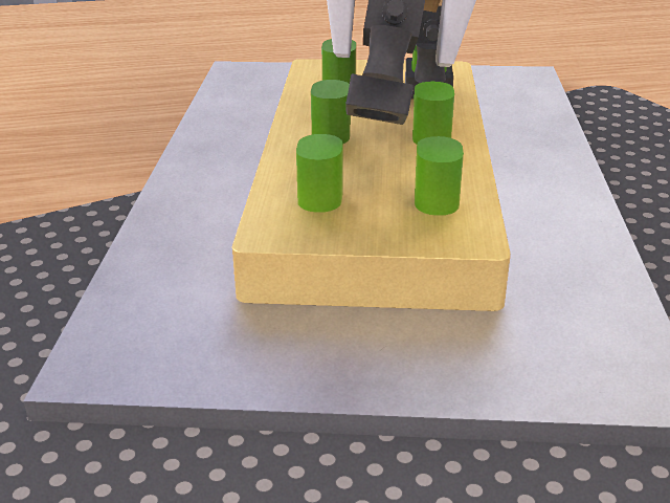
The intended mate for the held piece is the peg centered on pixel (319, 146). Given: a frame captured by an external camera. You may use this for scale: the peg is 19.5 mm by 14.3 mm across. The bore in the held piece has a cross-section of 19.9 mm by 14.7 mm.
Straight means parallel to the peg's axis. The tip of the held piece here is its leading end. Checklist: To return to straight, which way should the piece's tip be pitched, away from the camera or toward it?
The tip should be pitched 30° away from the camera.

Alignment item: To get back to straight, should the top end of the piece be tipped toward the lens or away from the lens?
The top end should be tipped 30° toward the lens.

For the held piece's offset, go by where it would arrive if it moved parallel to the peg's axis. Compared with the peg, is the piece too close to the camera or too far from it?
Too far

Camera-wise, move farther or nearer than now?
Nearer

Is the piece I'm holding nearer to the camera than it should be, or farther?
It's farther than it should be.

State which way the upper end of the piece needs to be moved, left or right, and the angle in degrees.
Left, 10 degrees

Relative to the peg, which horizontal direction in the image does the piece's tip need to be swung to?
Right

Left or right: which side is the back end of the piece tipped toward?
Right

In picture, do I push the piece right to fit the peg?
No

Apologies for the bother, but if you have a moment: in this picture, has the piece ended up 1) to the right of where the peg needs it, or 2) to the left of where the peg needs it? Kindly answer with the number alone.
1

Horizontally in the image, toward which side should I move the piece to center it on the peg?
The left.
